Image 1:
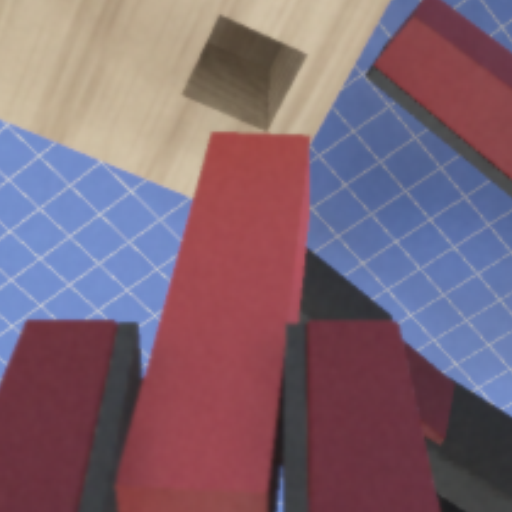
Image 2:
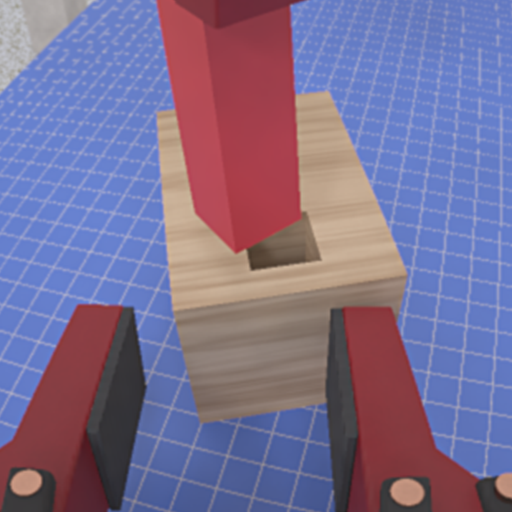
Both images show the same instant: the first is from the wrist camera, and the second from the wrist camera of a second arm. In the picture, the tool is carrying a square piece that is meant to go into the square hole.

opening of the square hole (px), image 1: (243, 74)
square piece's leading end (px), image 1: (261, 176)
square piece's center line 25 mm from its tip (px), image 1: (242, 275)
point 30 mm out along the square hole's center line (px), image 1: (235, 172)
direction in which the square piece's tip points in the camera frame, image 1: [0.06, -0.55, 0.84]
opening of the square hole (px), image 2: (279, 239)
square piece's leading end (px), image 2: (247, 215)
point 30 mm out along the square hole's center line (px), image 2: (278, 120)
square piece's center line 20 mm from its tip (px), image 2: (235, 122)
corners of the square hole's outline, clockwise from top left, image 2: (240, 220), (306, 211), (322, 260), (250, 271)
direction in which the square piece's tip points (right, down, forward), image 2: [0.06, 0.70, 0.72]
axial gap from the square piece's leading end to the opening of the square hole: 14.5 mm
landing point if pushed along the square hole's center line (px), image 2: (250, 268)
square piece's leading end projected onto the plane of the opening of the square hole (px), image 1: (263, 129)
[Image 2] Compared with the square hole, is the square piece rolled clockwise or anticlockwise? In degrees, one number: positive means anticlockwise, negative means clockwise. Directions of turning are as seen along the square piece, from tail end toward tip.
26
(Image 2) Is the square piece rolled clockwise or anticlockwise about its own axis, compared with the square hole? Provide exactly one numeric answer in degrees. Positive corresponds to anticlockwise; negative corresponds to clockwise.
26
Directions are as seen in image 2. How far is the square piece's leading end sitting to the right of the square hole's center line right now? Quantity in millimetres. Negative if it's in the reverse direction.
-6.1
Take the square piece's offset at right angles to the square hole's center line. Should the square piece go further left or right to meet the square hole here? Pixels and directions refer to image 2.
right
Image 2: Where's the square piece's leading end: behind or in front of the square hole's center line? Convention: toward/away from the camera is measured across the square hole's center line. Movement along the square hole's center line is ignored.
in front
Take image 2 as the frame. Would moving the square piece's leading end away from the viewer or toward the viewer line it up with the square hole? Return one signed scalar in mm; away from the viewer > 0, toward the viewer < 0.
7.5
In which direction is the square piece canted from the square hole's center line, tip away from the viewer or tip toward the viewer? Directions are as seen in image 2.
toward
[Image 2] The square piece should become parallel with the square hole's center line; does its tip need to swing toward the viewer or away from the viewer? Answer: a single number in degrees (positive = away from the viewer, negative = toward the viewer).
3
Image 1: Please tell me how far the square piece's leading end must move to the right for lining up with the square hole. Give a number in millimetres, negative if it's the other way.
-3.5
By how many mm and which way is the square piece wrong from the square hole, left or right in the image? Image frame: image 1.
3.5 mm right
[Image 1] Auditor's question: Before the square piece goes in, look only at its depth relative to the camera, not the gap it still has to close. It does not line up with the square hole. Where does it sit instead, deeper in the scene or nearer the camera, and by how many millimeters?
Deeper in the scene, 9.0 mm
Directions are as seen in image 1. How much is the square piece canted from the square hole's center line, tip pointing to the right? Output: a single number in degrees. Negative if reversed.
4
